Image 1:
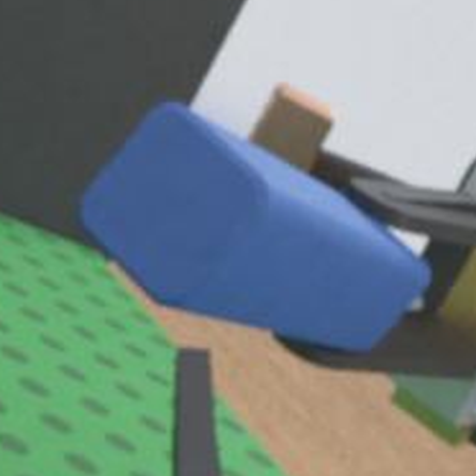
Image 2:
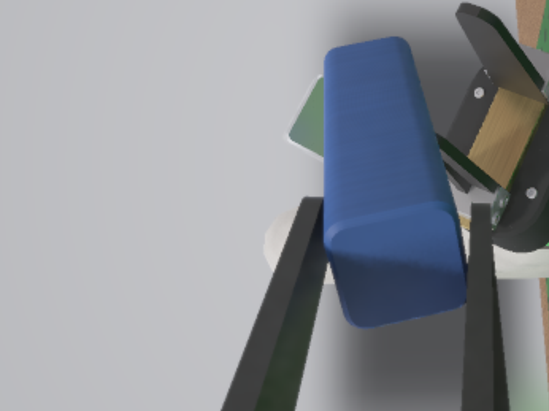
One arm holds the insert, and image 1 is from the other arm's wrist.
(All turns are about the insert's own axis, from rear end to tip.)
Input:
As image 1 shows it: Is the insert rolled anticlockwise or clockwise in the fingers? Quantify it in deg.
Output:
Clockwise, 10 deg
